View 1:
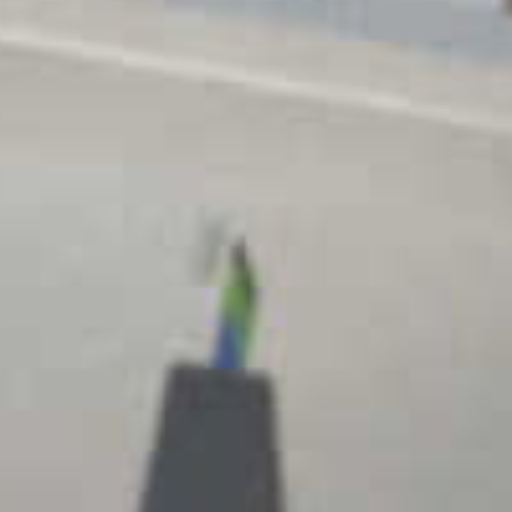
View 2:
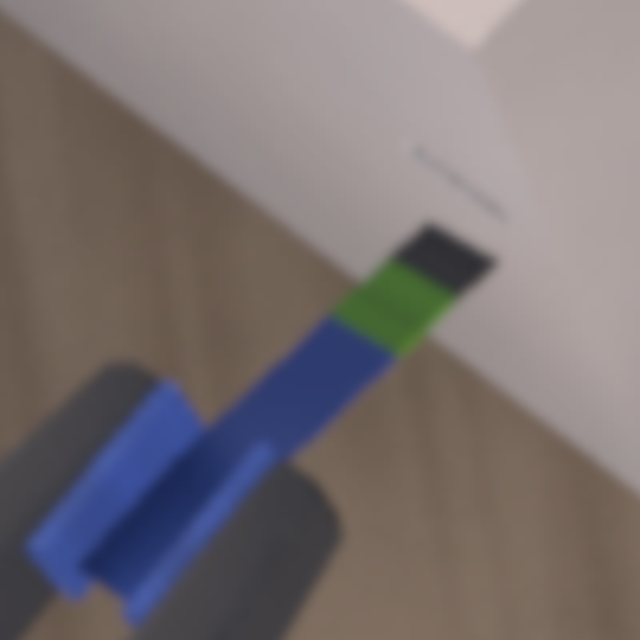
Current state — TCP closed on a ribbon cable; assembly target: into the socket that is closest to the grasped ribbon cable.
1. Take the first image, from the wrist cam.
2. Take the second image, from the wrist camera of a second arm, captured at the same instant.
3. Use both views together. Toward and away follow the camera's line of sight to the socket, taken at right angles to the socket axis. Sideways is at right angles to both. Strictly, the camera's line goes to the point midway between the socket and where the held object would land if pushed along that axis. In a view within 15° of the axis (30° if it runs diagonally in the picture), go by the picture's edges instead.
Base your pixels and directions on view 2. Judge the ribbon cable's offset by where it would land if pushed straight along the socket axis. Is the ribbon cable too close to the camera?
No.
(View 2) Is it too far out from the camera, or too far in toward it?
Too far out from the camera, 2.8 mm.
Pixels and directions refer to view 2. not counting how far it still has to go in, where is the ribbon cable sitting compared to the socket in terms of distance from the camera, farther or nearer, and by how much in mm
farther, 2.8 mm
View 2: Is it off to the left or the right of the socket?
right
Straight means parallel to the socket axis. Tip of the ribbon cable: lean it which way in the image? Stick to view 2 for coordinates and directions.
Left
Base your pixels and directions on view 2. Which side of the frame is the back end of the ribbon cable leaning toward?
Left
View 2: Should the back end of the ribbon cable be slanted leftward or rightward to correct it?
It should be slanted rightward.
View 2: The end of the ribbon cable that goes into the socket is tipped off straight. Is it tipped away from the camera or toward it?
away
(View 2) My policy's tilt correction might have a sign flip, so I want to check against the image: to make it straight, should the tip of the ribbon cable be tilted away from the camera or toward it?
The tip should be tilted toward the camera.
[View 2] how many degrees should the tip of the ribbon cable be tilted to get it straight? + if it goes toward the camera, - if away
+4°
